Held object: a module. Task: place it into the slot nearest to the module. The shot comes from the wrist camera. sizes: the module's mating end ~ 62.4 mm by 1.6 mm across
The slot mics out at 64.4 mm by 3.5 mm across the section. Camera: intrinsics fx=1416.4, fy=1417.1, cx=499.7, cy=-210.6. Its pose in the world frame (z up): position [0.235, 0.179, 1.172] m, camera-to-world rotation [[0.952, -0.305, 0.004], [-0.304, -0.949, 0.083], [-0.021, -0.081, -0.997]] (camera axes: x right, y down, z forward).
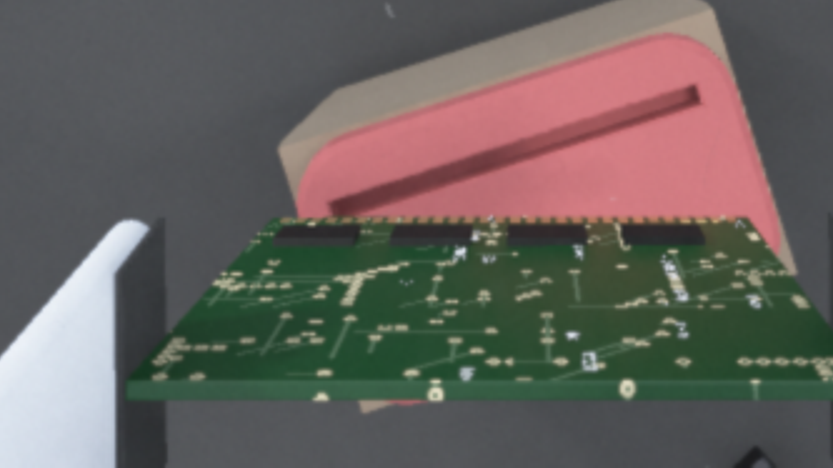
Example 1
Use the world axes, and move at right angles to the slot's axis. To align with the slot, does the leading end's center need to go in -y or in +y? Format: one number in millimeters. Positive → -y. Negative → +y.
3.9
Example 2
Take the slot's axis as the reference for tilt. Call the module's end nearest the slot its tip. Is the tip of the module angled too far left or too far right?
Too far right
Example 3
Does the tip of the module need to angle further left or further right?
Further left
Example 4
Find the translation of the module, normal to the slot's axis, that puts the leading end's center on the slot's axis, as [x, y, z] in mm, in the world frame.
[0.4, -3.9, -0.3]
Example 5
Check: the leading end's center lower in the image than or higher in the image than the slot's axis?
higher
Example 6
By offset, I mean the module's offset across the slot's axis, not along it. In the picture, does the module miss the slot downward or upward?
It misses upward in the picture.
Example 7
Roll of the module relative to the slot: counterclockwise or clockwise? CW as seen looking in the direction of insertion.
clockwise
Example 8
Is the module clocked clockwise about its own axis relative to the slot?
yes
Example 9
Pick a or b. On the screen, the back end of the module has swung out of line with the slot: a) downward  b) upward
b
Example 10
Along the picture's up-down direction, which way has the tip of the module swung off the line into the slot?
Downward
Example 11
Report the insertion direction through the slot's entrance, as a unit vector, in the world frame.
[0.00, 0.09, -1.00]
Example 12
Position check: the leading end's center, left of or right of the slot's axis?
left
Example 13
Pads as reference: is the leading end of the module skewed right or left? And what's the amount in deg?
2° right
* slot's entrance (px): (515, 154)
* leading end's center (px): (509, 222)
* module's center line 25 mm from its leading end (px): (505, 267)
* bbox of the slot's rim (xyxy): [328, 84, 702, 223]
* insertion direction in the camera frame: [0.00, 0.00, 1.00]
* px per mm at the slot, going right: 6.0
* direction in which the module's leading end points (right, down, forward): [0.02, 0.10, 0.99]
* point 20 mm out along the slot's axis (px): (517, 187)
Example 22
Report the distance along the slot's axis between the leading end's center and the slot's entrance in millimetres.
Unclear when looking along the axis: about 42 to 68 mm. A side view would help.
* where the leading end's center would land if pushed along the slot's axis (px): (506, 132)
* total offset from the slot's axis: 4.0 mm
